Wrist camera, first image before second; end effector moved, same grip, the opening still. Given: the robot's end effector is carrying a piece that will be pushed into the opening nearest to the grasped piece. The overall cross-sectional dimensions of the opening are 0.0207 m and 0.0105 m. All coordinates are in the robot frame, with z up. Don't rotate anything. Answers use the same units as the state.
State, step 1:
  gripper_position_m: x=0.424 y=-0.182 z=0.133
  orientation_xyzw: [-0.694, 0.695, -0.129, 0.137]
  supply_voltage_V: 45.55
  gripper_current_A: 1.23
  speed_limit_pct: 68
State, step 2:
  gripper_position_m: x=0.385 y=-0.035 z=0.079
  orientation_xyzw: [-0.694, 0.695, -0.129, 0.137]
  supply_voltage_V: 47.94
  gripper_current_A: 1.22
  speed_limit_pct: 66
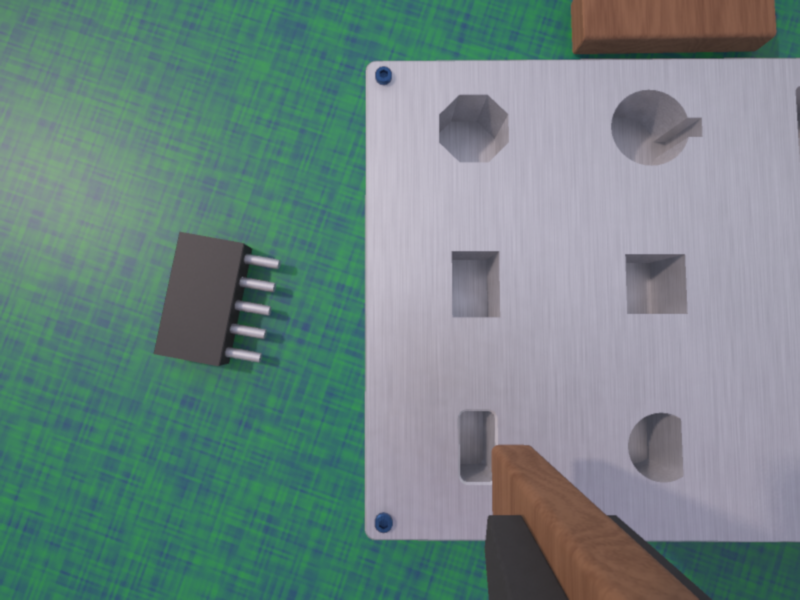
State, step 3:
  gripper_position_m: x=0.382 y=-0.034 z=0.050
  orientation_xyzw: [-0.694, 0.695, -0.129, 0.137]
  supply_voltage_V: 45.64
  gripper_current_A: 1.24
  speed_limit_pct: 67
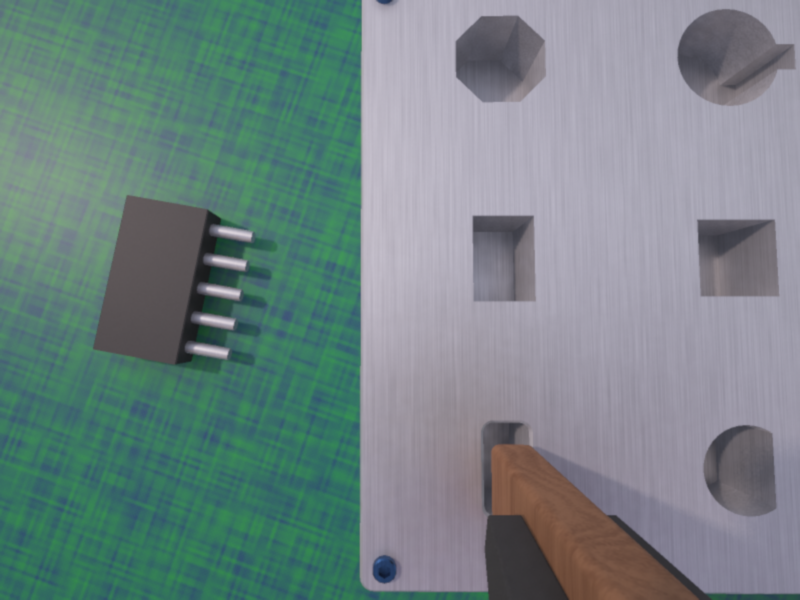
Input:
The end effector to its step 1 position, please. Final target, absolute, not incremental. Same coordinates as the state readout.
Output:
x=0.424 y=-0.182 z=0.133

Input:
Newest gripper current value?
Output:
1.24 A
